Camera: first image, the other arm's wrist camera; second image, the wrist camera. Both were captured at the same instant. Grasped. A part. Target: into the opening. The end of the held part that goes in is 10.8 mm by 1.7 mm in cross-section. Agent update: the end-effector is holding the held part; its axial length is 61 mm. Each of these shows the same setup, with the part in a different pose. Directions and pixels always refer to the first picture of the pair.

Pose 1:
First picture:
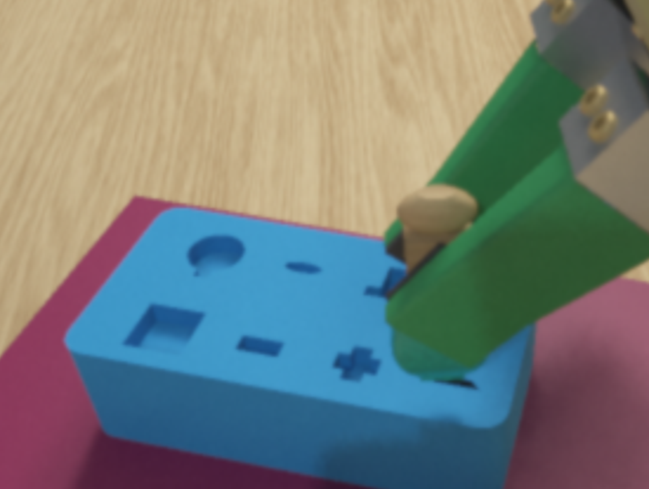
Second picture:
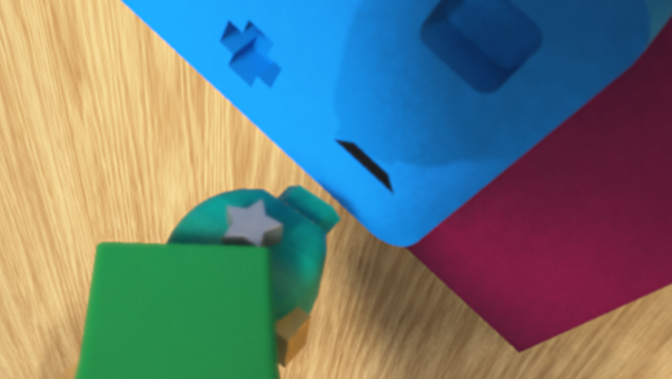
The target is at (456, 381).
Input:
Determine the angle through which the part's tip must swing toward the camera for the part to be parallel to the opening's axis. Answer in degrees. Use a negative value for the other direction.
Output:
4.5
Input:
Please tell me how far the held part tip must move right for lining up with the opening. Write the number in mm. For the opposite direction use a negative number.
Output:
3.5
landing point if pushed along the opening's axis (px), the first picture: (442, 398)

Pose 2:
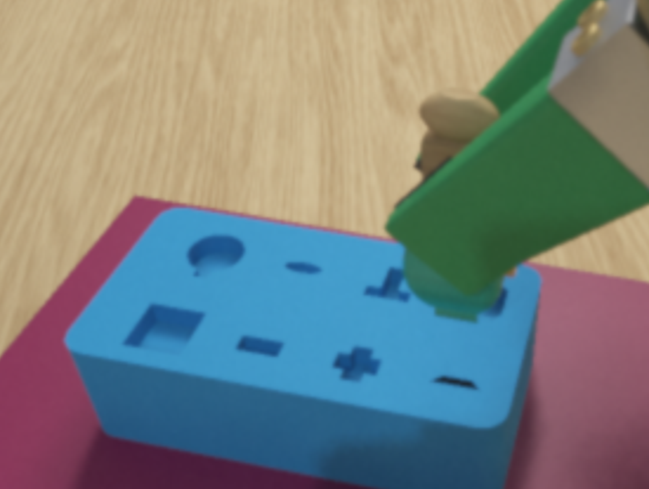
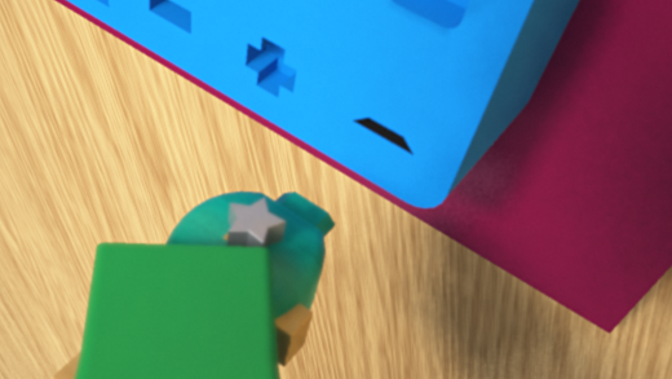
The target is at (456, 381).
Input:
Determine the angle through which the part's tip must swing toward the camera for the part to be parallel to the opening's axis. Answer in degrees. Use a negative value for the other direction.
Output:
0.0
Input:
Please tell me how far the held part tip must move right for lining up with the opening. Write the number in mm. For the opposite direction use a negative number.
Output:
0.0
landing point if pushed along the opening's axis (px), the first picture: (456, 381)

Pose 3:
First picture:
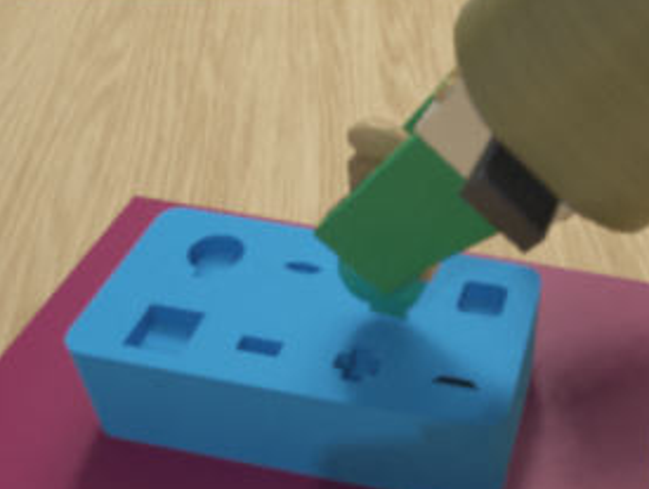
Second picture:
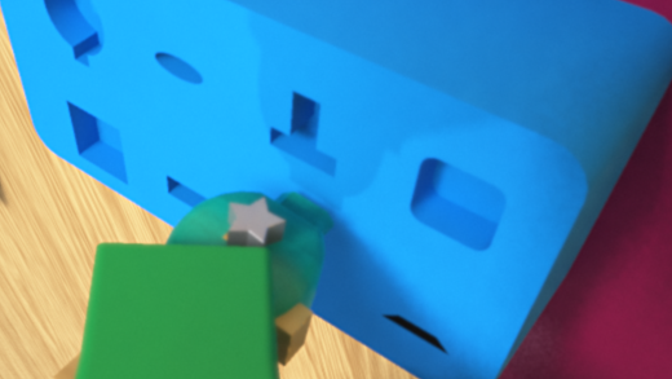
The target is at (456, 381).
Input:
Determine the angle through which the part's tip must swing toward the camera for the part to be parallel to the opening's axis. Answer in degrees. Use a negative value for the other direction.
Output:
0.0
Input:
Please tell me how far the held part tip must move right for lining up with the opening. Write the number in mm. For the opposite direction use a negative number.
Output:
17.0
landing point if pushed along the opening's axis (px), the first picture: (389, 317)

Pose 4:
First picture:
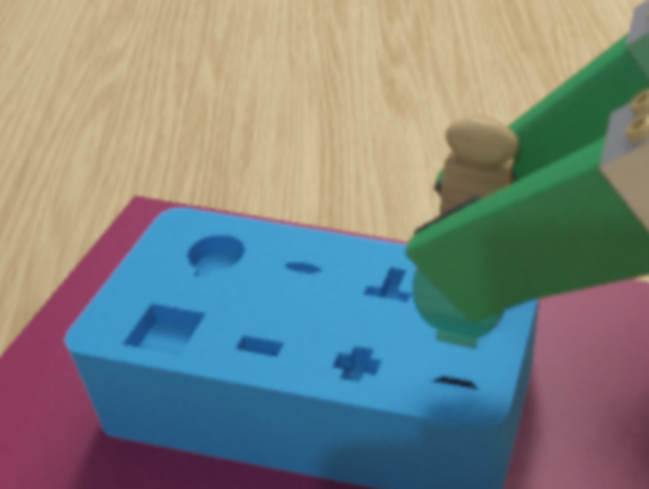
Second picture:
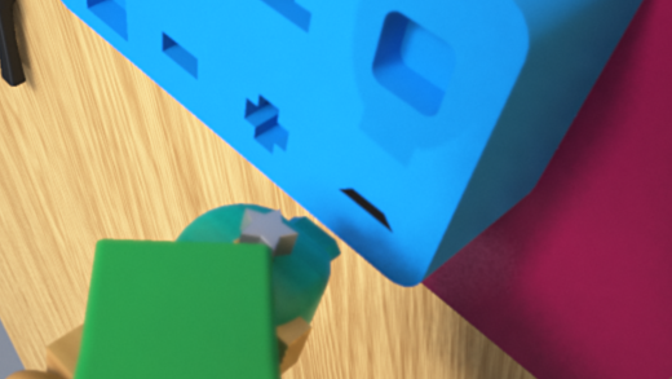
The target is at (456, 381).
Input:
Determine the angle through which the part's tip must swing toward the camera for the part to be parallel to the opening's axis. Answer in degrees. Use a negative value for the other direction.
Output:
-7.4
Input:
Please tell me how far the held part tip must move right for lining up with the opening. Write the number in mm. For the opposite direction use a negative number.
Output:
-0.1
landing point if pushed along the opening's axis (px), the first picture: (456, 375)

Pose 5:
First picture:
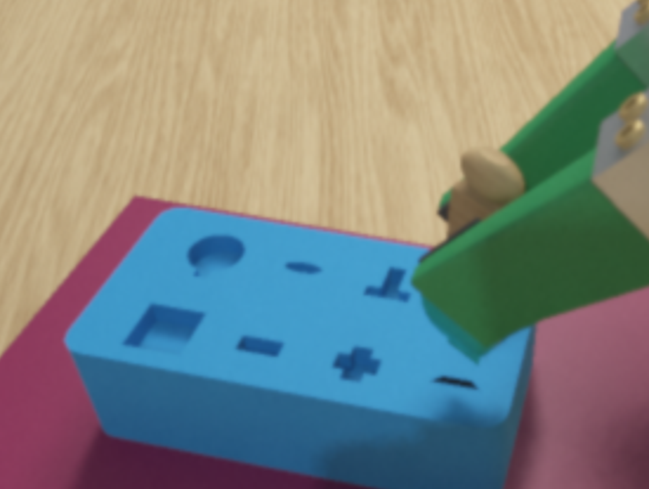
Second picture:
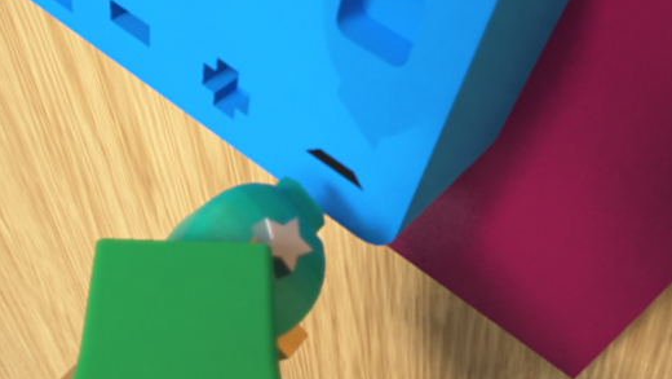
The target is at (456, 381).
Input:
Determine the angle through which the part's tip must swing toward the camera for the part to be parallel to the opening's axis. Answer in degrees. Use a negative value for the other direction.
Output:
1.5
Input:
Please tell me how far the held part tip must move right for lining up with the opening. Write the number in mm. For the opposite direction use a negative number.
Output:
-2.1
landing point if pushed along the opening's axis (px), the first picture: (464, 379)

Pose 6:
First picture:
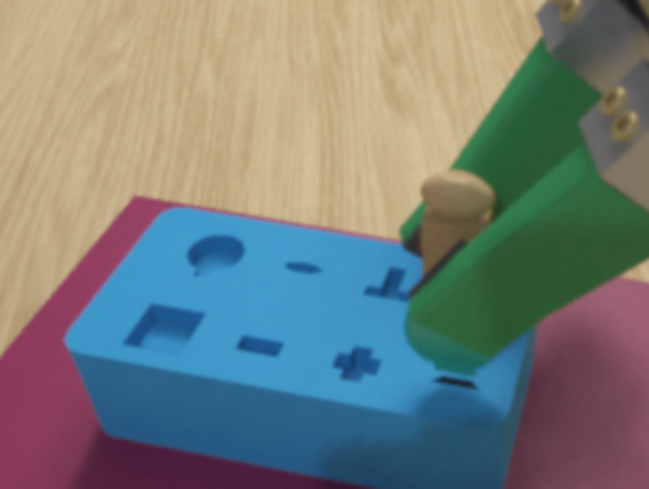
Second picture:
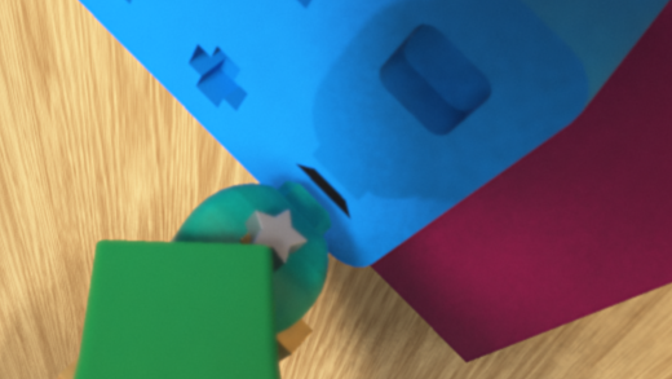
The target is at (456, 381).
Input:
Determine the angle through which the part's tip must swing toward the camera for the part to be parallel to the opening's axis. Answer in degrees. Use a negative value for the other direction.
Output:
0.1
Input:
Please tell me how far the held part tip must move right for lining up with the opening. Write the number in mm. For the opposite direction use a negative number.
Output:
0.2
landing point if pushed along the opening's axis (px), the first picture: (455, 381)
